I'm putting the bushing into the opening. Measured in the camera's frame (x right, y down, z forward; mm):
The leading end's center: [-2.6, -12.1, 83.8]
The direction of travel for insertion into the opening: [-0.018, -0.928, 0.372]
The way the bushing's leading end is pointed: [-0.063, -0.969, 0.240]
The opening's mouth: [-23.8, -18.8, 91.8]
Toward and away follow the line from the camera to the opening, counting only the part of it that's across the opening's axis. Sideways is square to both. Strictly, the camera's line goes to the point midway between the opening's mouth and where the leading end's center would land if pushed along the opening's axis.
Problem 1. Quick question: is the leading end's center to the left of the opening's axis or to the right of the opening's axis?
Right
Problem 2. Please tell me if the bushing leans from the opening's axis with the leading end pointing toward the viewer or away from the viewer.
Toward
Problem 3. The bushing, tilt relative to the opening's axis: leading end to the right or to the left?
Left
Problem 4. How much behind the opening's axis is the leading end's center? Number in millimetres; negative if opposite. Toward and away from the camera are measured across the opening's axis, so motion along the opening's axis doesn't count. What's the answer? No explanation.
-8.2
